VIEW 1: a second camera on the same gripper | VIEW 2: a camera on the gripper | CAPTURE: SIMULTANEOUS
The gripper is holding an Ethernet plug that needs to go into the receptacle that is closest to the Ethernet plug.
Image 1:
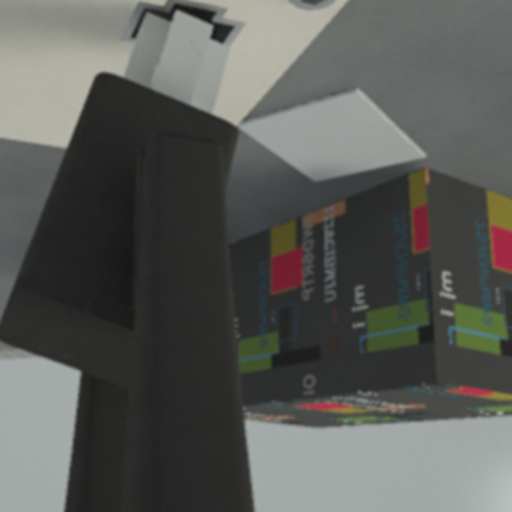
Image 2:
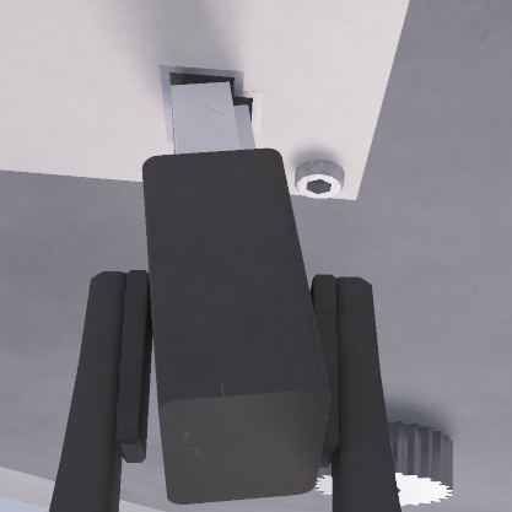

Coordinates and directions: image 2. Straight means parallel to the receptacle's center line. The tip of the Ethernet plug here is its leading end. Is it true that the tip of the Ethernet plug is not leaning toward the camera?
Yes
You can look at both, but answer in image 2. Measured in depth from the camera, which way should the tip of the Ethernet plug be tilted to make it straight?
Toward the camera
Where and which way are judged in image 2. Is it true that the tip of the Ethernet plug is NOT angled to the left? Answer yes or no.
no
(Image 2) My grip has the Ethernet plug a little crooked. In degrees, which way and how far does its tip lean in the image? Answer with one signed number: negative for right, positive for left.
10°
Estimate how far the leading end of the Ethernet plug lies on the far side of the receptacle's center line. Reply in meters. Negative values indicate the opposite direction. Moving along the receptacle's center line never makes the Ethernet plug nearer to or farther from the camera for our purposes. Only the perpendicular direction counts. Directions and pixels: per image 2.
0.0000
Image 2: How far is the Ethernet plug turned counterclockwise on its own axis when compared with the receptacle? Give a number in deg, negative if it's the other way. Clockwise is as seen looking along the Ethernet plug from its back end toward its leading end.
0
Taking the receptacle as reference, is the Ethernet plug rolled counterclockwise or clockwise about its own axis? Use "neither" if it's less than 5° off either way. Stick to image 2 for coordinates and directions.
neither
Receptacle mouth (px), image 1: (181, 31)
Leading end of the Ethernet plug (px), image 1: (180, 46)
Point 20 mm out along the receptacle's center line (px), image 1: (176, 171)
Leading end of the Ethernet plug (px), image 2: (200, 123)
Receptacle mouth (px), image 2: (202, 109)
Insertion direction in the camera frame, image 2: [0.10, -0.93, 0.35]
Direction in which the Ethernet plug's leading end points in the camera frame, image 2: [-0.09, -0.81, 0.58]
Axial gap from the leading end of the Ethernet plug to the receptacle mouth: 0.0022 m
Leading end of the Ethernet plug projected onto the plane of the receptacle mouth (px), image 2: (202, 108)
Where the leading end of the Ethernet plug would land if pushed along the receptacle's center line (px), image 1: (181, 31)
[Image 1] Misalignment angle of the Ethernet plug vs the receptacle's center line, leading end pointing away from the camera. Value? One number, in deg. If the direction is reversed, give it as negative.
15
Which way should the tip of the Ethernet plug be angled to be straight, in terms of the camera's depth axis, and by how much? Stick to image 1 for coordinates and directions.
Toward the camera, 15°
